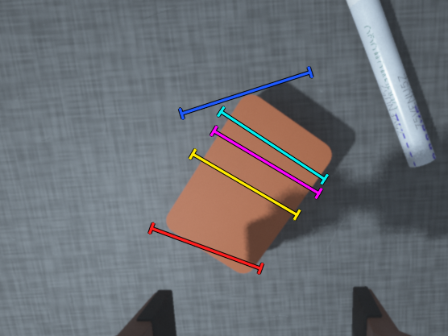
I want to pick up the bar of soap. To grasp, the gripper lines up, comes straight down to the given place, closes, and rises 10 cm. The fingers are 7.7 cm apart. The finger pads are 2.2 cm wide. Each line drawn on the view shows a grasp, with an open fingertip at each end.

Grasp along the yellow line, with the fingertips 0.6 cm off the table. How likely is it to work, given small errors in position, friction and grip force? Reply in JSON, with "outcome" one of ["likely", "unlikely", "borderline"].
{"outcome": "likely"}
